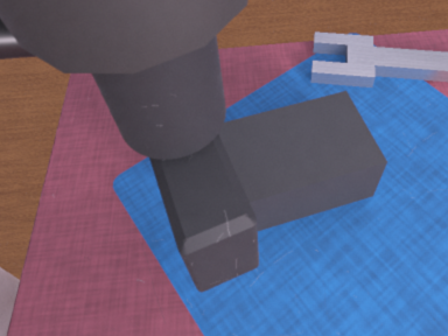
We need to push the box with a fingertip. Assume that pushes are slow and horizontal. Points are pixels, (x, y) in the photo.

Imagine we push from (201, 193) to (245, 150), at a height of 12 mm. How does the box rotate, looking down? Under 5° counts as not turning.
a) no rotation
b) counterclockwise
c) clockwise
c
